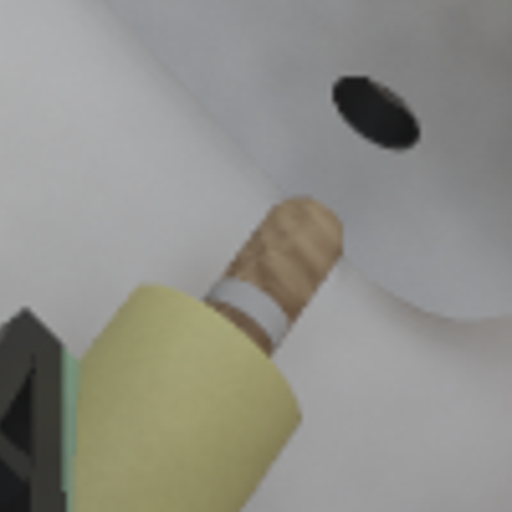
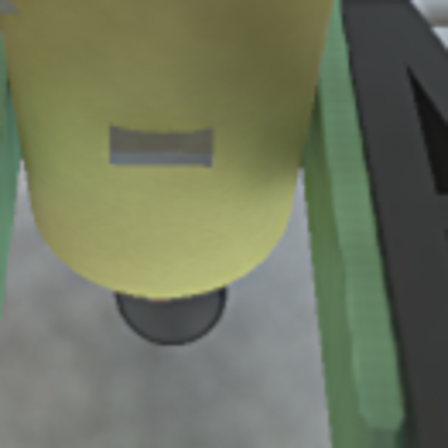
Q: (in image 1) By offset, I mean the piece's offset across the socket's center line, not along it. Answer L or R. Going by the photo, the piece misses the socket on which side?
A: R

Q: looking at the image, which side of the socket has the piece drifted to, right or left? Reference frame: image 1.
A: right

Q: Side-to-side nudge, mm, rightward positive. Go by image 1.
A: -1.6 mm

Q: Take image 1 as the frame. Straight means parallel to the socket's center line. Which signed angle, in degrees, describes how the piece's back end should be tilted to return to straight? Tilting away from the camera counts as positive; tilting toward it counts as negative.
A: +2°

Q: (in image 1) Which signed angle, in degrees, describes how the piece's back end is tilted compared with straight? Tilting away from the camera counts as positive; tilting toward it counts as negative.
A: -2°

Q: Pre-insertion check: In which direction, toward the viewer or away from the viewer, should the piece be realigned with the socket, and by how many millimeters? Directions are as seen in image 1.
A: Away from the viewer, 0.9 mm

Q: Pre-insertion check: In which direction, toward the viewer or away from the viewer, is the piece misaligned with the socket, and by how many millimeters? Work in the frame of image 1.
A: Toward the viewer, 0.9 mm

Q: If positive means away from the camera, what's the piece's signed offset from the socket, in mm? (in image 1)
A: -0.9 mm

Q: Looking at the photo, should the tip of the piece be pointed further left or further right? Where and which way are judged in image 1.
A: It should be pointed further right.

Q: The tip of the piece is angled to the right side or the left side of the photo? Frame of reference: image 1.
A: It is angled to the left side.

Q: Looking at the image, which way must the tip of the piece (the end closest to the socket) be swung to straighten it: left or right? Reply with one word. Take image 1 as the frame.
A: right
